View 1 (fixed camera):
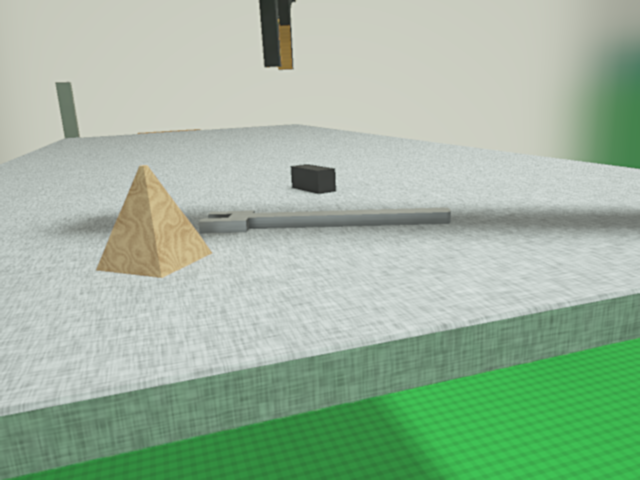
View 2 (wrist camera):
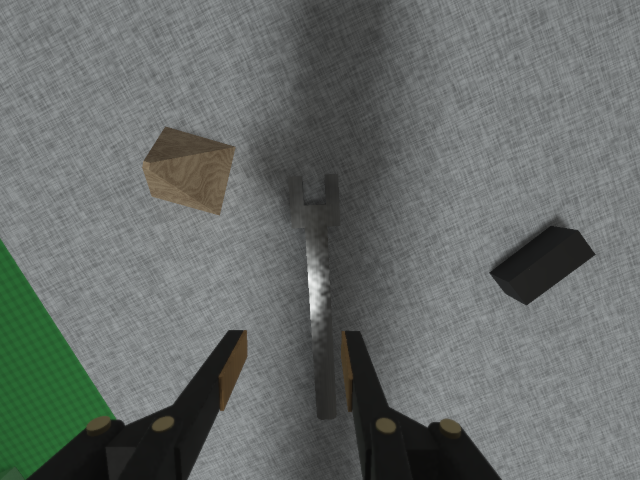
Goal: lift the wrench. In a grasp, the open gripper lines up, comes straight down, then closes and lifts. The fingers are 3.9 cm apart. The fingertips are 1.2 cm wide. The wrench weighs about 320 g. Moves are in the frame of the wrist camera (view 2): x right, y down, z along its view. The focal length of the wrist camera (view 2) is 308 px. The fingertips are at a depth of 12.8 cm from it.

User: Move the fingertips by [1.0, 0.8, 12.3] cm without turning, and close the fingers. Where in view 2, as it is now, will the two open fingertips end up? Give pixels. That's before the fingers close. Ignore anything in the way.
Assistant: [294, 302] and [342, 302]

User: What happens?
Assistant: It's held firmly, and lifts cleanly.

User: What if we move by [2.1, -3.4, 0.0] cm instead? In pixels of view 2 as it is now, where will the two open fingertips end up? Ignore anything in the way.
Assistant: [297, 262] and [391, 262]

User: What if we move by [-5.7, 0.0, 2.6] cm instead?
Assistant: [145, 325] and [223, 326]

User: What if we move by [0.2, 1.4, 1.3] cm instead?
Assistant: [258, 363] and [343, 364]

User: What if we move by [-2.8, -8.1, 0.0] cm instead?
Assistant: [180, 147] and [274, 148]

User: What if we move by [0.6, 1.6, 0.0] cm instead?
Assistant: [261, 382] and [355, 383]

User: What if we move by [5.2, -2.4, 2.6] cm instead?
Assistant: [364, 278] and [442, 279]

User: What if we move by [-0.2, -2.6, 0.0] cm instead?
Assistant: [242, 281] and [335, 282]
